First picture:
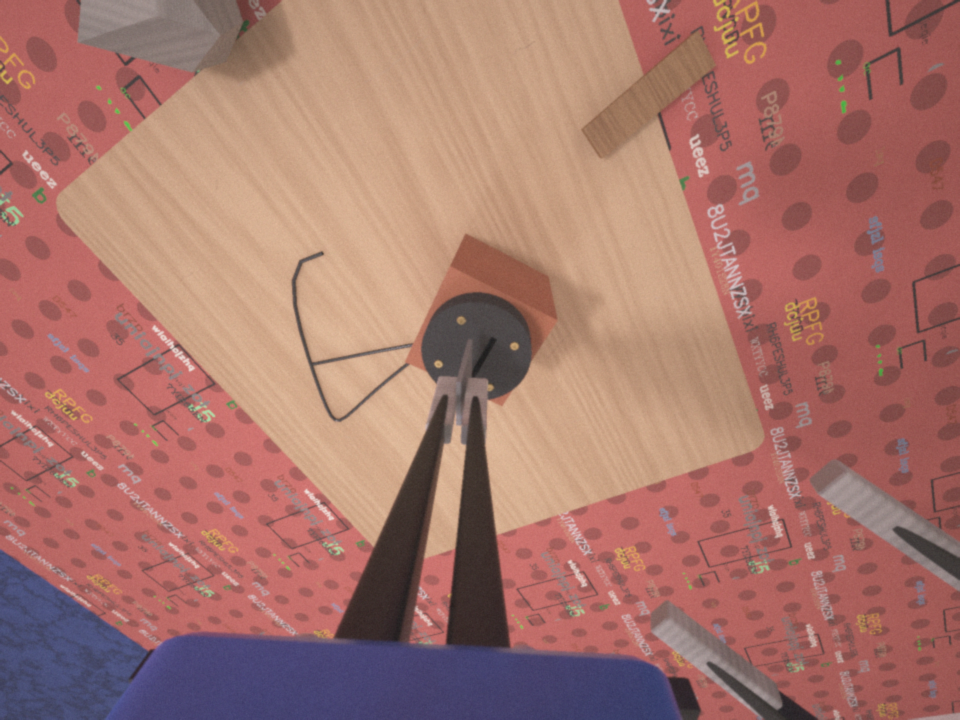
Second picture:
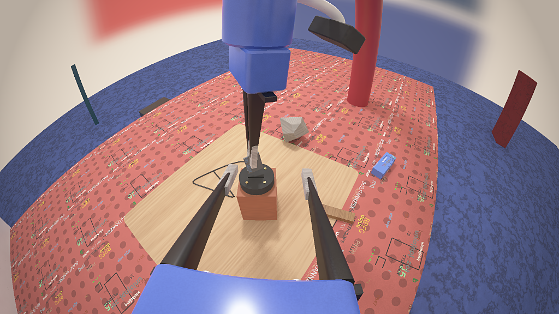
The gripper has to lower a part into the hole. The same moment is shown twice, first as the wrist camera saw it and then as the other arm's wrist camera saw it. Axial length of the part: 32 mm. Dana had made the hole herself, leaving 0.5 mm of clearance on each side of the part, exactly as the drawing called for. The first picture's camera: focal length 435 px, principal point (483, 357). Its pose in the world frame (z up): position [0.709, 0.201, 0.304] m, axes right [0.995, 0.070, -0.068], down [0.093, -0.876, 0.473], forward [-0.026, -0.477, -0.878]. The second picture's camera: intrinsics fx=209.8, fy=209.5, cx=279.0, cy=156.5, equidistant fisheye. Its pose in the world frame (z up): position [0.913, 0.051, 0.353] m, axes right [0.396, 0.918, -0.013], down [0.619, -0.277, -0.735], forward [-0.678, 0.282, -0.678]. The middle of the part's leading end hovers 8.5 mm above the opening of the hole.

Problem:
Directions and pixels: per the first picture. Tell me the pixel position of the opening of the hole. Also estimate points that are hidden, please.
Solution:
(482, 358)

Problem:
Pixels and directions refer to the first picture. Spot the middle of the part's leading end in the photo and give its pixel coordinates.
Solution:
(469, 360)

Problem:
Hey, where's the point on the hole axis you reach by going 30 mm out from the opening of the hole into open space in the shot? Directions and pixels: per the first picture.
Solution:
(478, 390)

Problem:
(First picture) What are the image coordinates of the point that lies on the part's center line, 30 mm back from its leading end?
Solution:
(459, 401)

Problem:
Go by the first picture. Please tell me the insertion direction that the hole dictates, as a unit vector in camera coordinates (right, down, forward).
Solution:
[0.07, -0.47, 0.88]

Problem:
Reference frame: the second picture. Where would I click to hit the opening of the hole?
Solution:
(256, 177)

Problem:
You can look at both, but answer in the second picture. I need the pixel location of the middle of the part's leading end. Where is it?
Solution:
(255, 170)

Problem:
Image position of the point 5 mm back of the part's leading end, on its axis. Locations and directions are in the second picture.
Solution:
(255, 168)

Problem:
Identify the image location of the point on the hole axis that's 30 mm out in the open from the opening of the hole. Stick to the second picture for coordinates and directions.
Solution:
(254, 163)

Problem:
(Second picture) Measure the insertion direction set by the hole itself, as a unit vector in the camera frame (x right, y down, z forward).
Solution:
[0.01, 0.73, 0.68]

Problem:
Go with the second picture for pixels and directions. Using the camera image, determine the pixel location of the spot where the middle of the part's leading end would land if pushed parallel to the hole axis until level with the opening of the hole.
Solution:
(256, 174)

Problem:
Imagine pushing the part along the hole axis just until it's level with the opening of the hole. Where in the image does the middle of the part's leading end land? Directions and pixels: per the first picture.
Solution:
(471, 352)

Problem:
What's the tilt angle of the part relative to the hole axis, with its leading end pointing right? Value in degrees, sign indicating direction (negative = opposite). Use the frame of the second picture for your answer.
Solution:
7

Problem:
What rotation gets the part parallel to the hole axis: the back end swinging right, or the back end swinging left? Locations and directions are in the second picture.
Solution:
right

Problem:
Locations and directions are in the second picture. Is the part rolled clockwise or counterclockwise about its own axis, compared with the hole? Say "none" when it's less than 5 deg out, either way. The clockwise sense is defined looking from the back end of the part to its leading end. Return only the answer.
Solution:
counterclockwise

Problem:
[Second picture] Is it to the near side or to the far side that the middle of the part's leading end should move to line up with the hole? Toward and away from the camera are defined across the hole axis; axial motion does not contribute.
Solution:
near side

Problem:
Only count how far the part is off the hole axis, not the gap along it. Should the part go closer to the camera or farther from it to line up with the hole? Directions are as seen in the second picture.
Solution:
Closer

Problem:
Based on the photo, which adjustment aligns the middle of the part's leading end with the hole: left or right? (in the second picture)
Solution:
left

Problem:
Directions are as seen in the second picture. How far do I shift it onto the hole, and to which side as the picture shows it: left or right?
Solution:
1.3 mm to the left
